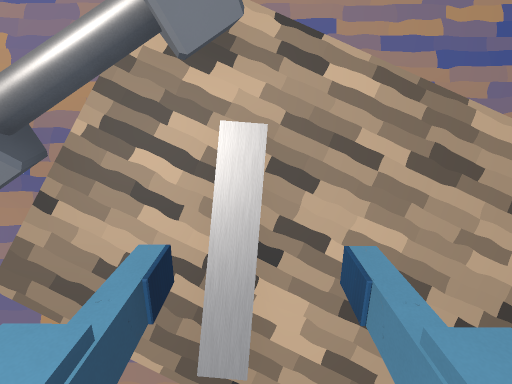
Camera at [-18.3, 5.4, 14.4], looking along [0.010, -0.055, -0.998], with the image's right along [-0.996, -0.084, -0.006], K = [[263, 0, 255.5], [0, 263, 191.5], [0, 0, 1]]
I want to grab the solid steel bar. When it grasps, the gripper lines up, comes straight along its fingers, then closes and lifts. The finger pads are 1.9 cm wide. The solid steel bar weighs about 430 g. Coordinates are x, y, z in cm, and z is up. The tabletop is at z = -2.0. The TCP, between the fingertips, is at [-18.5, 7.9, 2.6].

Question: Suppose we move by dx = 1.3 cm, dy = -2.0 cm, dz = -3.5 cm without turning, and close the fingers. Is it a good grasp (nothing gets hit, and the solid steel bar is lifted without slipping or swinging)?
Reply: Yes.
